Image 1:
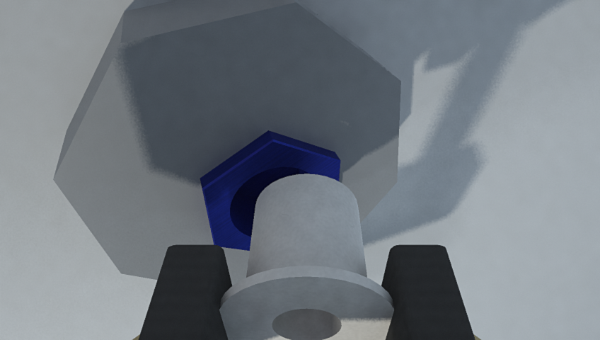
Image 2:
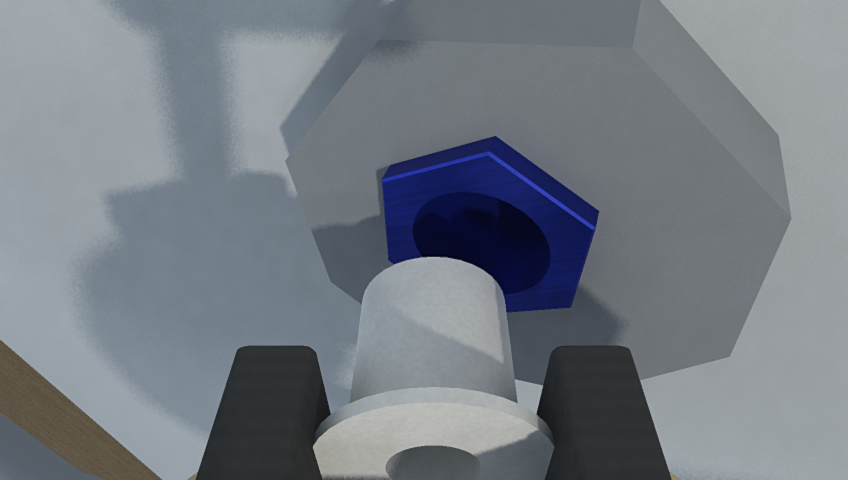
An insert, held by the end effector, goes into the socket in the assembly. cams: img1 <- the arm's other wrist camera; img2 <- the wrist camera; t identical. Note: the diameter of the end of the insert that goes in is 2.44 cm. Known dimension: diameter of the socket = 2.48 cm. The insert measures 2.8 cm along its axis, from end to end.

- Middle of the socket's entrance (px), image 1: (276, 205)
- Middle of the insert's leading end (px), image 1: (306, 211)
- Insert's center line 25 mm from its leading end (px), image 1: (306, 309)
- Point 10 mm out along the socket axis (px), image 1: (287, 231)
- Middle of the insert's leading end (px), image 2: (433, 307)
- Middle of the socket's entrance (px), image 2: (479, 247)
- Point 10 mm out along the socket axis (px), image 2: (463, 290)
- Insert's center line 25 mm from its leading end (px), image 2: (433, 446)
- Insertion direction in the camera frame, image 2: [0.32, -0.69, 0.65]
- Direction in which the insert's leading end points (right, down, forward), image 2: [0.00, -0.67, 0.74]
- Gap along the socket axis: 10.7 mm
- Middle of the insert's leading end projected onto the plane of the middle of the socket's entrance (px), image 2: (452, 263)
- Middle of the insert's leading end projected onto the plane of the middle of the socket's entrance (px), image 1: (293, 184)
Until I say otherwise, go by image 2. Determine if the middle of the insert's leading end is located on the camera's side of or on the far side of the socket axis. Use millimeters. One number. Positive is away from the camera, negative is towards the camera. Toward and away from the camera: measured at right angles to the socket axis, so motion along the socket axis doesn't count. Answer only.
+6.8
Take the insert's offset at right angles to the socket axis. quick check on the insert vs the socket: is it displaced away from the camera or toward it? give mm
away from the camera, 6.8 mm
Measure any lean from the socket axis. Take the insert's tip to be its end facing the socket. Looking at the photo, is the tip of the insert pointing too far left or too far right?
It's pointing too far left.
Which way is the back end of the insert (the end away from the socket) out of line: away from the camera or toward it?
Toward it
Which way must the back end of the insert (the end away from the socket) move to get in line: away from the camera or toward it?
Away from the camera
